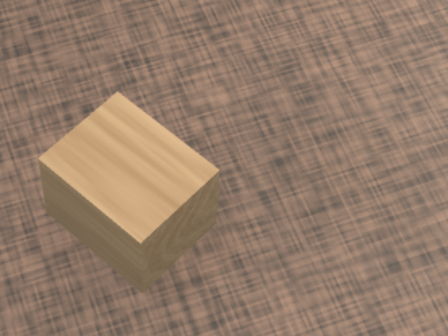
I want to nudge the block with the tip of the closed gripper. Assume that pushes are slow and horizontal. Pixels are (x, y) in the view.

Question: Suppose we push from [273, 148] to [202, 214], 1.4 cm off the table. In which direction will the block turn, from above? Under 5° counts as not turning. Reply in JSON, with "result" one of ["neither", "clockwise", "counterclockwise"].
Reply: {"result": "clockwise"}
